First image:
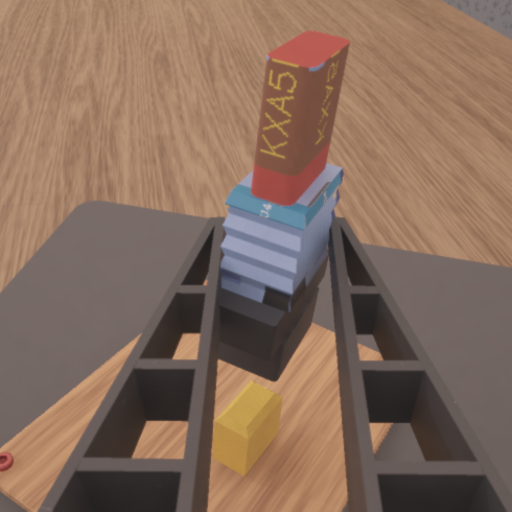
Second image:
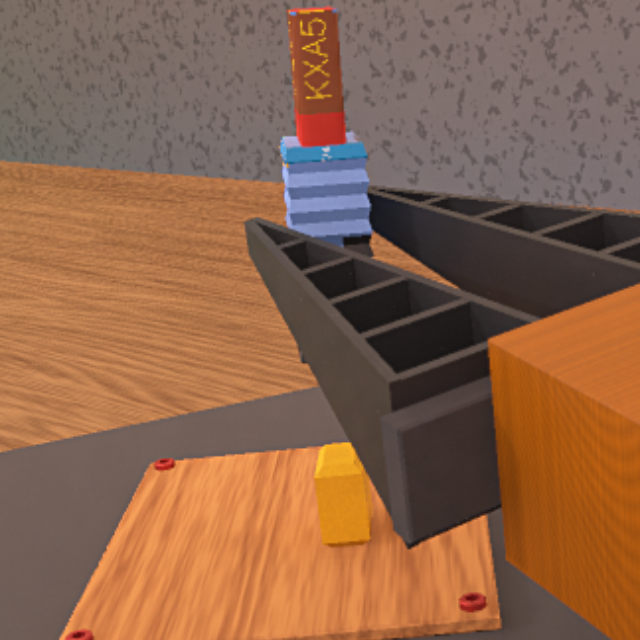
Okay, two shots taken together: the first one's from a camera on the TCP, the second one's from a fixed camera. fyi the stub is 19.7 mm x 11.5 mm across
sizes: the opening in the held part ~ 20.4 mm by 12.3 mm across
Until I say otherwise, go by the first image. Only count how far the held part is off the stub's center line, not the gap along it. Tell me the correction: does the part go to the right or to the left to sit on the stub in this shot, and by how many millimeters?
To the left, 2 millimeters

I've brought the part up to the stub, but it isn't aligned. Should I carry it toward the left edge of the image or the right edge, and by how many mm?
The left edge, 2 mm

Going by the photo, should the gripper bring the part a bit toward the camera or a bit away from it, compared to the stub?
A bit away from the camera, 1 mm.

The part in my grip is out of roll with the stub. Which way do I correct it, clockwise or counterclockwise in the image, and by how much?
Clockwise, by 8°.

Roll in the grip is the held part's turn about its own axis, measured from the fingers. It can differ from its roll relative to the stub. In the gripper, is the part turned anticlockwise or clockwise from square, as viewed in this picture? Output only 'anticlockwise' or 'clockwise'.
clockwise

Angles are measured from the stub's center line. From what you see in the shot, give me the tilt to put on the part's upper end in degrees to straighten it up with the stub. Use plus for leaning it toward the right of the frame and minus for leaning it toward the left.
-2°
